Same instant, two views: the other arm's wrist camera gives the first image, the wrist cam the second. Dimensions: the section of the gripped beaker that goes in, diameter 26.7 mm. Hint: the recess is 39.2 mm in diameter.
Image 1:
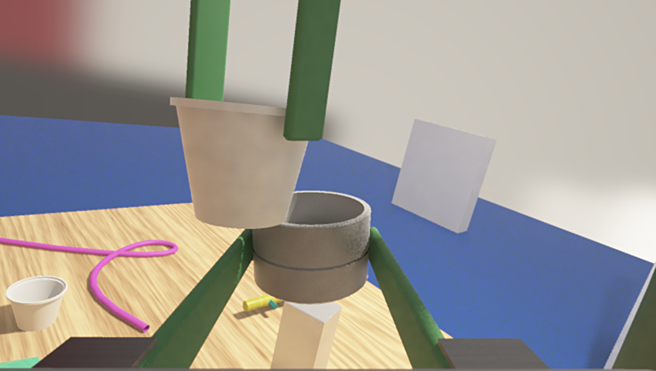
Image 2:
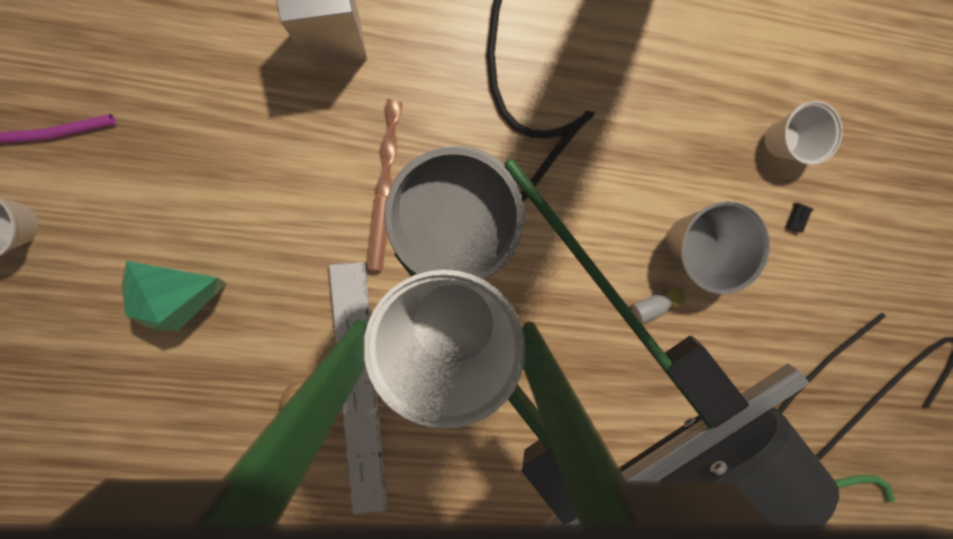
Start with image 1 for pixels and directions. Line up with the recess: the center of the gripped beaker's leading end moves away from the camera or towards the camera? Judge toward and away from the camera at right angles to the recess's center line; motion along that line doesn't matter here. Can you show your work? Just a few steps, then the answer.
Leading end at (241, 215), recess at (311, 206)
Gap along the axis ≈ 4.9 mm
Pushed straight in, it lands at (242, 230)
Its miss has a component of 22.4 px towards the camera
Scale that way ≈ 0.98 px/mm
Offset = 22.4 / 0.98 = 22.9 mm
Final answer: Away
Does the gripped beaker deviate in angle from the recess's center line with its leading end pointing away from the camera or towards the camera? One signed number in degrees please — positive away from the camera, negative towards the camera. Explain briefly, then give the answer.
If it were straight, the gripped beaker would be seen about 71° from end-on
It's seen about 75° from end-on
Its back end leans 75 - 71 = 4° away from the camera, so its leading end points towards the camera
Final answer: -4
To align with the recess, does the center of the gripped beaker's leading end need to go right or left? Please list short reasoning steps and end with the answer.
Leading end at (241, 215), recess at (311, 206)
Gap along the axis ≈ 4.9 mm
Pushed straight in, it lands at (242, 230)
Its miss has a component of 68.9 px left
Scale that way ≈ 2.98 px/mm
Offset = 68.9 / 2.98 = 23.1 mm
Final answer: Right
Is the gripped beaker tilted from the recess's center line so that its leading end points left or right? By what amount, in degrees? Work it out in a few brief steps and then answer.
Leading end at (241, 215)
30 mm back along its center line: (247, 115)
If it were straight, that would be at (237, 114)
The difference has a component of 9.5 px right
At about 3.58 px/mm, that's 9.5 / 3.58 = 2.7 mm
Its back end leans asin(2.7 / 30) = 5° that way, so its leading end points left
Final answer: 5° left
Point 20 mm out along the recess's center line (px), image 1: (312, 152)
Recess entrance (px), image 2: (453, 218)
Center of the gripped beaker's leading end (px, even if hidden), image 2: (453, 323)
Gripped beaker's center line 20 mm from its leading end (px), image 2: (448, 338)
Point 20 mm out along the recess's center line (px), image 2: (447, 228)
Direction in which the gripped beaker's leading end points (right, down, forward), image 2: [0.03, -0.11, 0.99]
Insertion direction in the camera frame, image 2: [0.05, -0.22, 0.97]
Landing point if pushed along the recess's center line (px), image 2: (455, 318)
